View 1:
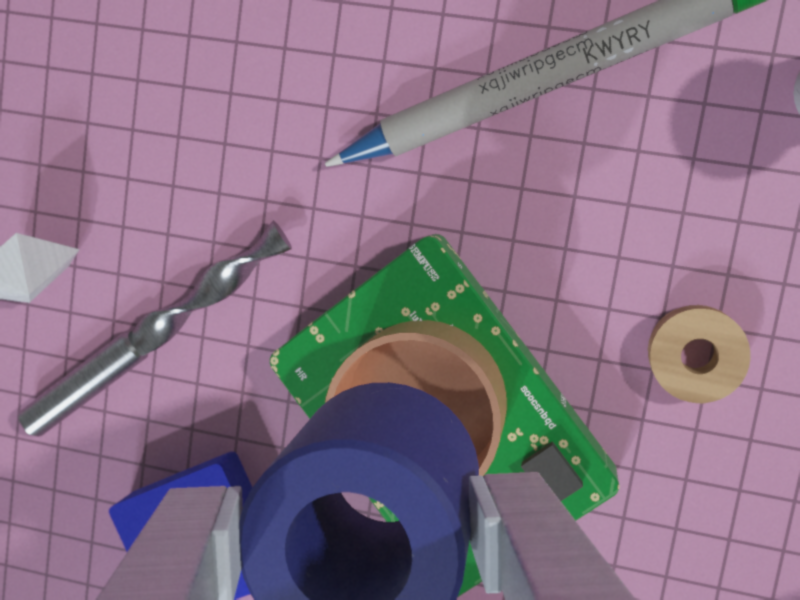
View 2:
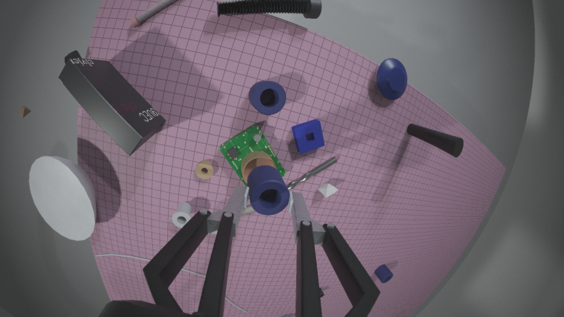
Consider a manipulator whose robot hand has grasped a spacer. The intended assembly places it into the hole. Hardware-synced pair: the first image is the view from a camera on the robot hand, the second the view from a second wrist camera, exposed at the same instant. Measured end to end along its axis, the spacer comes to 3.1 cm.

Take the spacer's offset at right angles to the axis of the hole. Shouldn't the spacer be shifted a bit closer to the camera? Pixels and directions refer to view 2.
No
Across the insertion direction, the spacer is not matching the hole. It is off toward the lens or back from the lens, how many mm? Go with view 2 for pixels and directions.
Toward the lens, 2.1 mm.
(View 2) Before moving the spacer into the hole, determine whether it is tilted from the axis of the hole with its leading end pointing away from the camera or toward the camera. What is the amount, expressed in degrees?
away, 2.3°
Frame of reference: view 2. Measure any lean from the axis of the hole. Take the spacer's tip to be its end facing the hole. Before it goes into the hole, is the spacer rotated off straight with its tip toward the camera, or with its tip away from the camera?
It's rotated with its tip away from the camera.
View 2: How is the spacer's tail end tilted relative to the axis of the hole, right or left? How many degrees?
left, 1.4°
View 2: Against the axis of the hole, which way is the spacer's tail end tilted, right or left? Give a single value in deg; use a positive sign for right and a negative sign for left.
-1.4
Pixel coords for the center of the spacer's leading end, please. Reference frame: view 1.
(386, 472)
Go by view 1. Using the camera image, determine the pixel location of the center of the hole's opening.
(410, 421)
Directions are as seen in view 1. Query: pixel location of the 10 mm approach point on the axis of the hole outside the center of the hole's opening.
(401, 435)
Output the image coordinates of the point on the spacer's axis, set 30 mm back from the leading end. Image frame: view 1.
(349, 550)
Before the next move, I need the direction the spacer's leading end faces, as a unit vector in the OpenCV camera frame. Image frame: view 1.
[0.14, -0.15, 0.98]
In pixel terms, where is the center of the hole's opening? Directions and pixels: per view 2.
(259, 172)
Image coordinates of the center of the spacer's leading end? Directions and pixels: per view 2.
(264, 181)
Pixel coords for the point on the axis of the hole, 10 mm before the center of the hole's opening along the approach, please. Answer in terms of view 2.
(261, 177)
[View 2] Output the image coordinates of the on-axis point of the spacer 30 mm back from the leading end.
(270, 198)
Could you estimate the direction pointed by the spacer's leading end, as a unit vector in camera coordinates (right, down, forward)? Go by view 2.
[-0.22, -0.32, 0.92]
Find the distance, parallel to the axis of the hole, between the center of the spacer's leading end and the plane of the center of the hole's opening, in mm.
24.0 mm
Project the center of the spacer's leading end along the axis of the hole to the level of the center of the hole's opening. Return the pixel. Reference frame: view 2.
(259, 170)
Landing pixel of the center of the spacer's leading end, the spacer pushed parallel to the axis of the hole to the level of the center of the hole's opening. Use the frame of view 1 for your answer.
(411, 433)
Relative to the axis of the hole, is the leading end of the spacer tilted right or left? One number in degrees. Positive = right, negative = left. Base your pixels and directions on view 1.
-2.2
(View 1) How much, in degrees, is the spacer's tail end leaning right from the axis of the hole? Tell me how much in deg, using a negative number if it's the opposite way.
+2.2
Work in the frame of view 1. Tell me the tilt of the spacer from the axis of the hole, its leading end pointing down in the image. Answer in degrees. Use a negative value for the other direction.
-1.5
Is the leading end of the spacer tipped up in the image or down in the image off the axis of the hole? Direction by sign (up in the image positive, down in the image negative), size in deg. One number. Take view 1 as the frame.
+1.5
